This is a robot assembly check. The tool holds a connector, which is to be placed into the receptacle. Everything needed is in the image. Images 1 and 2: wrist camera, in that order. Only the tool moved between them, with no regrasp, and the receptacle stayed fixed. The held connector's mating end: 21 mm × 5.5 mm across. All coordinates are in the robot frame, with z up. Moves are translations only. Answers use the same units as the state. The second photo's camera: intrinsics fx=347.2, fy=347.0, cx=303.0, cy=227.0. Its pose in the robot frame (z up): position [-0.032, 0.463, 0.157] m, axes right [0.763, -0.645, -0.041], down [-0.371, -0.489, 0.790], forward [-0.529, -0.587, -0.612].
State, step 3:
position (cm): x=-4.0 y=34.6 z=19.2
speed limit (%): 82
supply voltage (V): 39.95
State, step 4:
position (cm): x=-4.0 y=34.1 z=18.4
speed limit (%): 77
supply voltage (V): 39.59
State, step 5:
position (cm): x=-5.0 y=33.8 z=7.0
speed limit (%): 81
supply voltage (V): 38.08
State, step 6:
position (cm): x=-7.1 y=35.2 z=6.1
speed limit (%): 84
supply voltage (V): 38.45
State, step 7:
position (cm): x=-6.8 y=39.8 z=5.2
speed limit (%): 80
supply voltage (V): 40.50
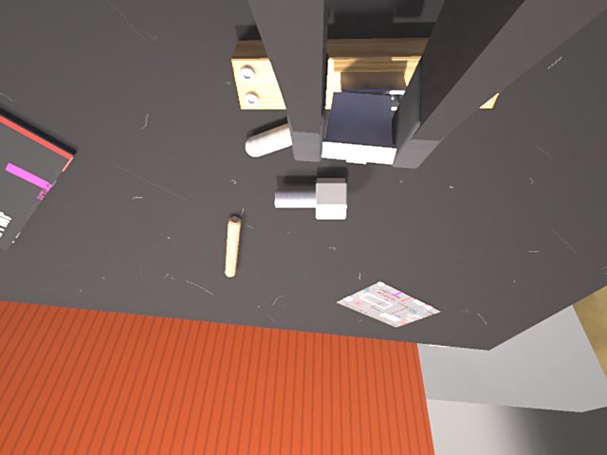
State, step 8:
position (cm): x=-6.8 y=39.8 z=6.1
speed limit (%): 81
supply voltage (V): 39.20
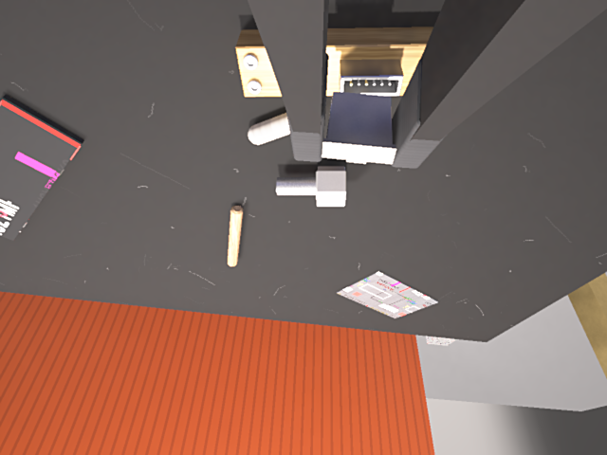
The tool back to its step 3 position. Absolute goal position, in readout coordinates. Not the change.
x=-4.0 y=34.6 z=19.2
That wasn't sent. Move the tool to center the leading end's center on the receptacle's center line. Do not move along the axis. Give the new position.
x=-6.5 y=39.4 z=6.1
